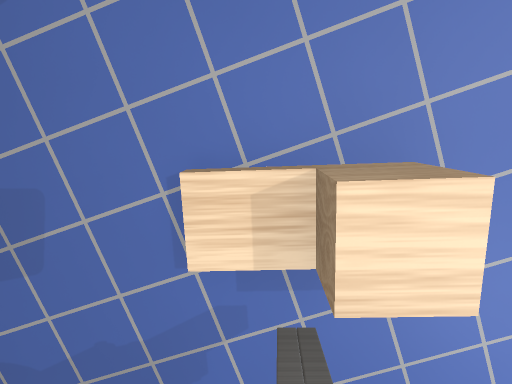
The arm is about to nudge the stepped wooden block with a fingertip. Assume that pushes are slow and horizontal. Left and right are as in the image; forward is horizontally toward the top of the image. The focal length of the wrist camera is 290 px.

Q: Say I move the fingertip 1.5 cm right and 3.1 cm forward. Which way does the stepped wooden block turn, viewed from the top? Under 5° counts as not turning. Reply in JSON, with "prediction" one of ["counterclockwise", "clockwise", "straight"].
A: {"prediction": "straight"}
